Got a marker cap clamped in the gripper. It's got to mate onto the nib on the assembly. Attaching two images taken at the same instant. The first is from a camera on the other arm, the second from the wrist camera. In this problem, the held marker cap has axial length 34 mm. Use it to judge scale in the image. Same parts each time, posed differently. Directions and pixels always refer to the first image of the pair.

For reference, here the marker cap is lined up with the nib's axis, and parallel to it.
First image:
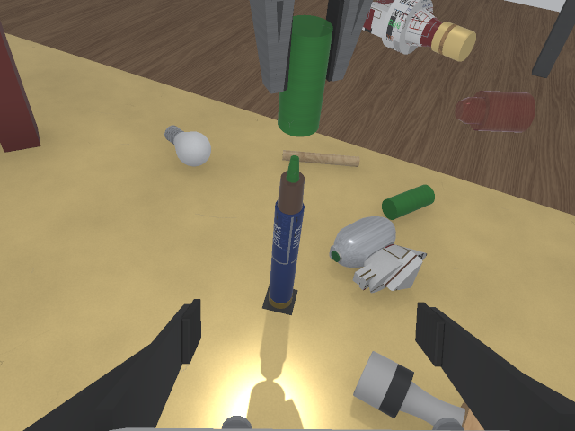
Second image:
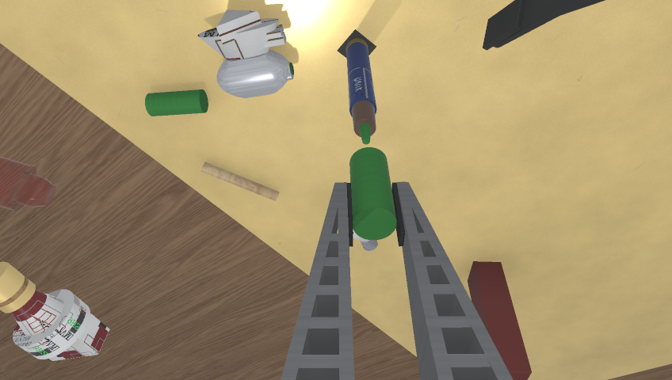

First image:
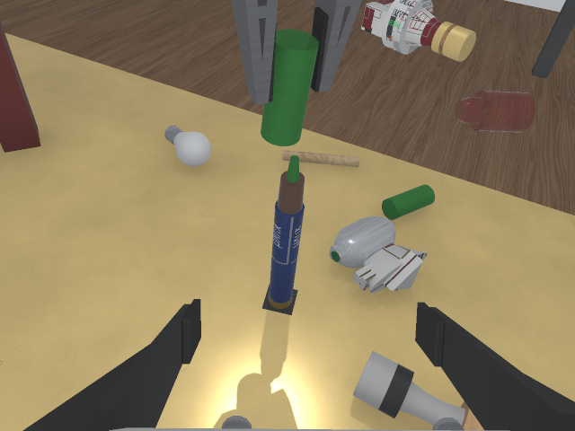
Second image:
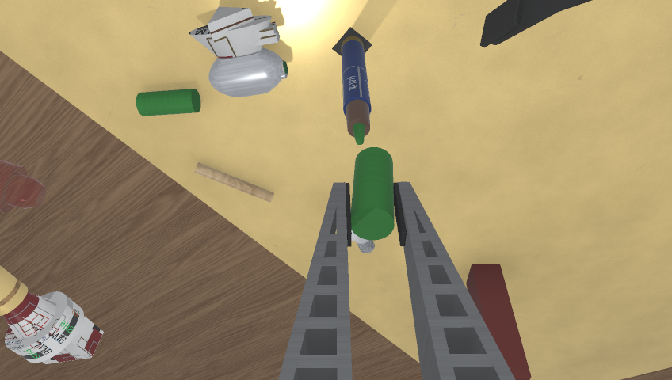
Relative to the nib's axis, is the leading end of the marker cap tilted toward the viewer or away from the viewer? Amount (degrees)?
2.5° toward
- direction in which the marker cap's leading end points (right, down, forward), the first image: [-0.14, 0.70, 0.70]
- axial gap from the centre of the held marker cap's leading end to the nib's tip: 10 mm

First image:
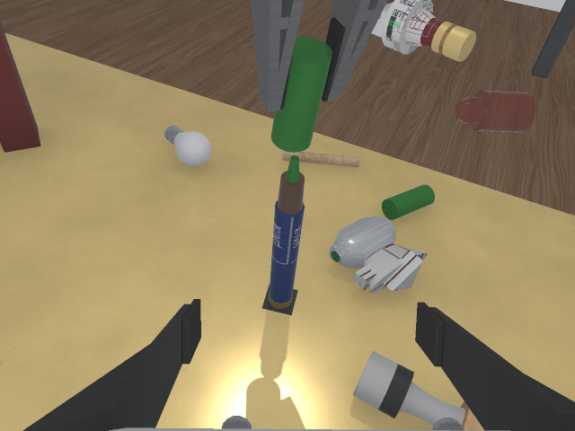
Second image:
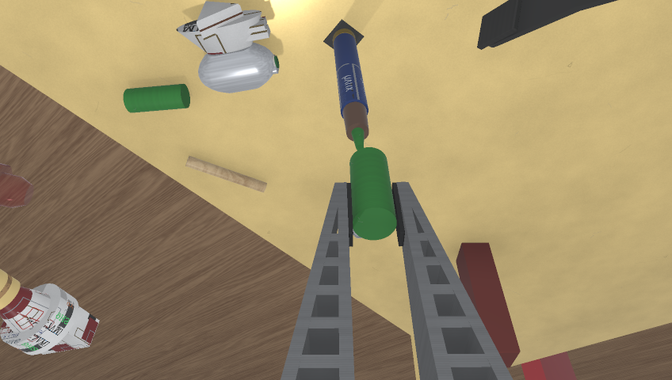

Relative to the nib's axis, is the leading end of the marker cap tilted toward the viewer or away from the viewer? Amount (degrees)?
2.3° away
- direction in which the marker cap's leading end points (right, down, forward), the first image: [-0.14, 0.64, 0.76]
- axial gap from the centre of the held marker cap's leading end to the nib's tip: 9 mm

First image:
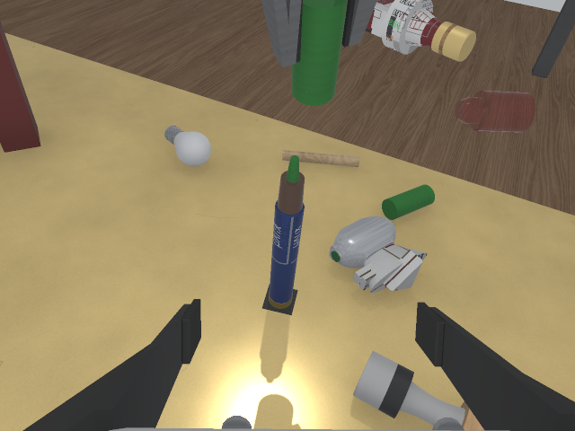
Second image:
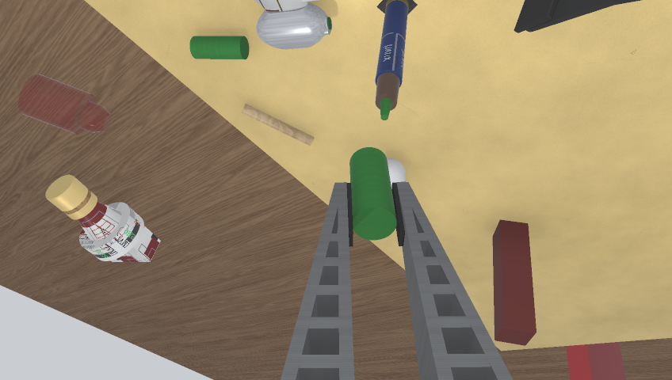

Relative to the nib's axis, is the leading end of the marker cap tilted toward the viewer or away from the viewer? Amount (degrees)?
12.8° away
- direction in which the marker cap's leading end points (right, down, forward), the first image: [-0.01, 0.50, 0.87]
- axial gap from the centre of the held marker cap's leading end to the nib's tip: 27 mm

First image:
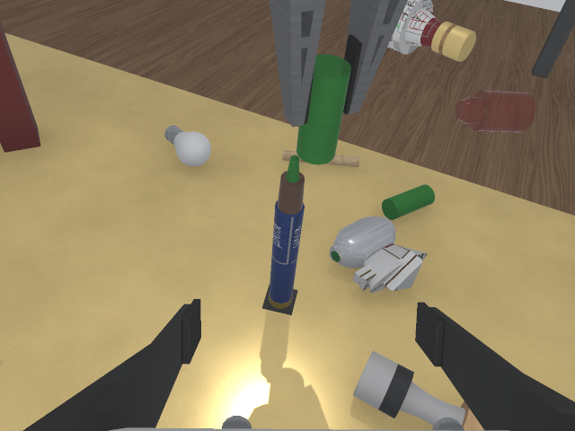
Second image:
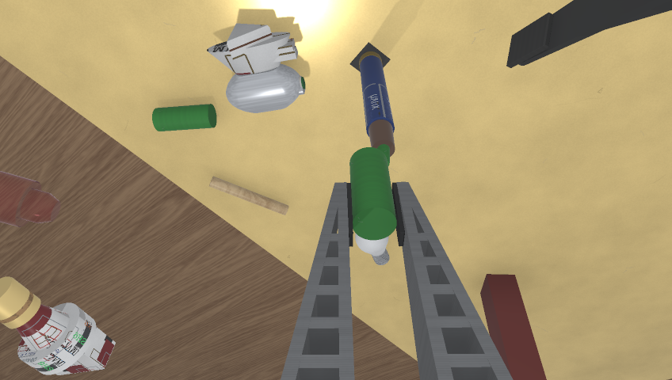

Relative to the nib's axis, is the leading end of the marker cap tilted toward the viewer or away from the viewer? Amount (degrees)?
0.0°
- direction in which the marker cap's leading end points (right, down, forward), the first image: [-0.07, 0.67, 0.73]
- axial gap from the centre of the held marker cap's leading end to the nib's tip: 3 mm

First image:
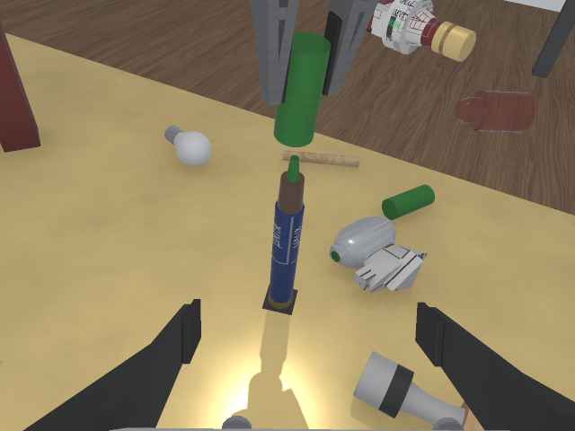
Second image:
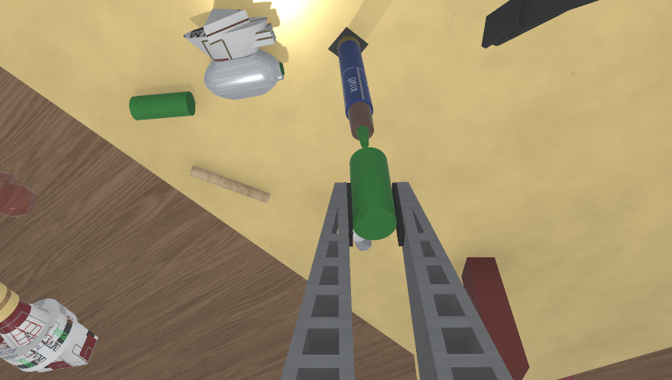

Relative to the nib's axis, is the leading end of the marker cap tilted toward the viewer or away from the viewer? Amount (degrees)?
0.5° toward
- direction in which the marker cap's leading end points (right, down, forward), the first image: [-0.11, 0.68, 0.73]
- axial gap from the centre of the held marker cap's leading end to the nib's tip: 9 mm
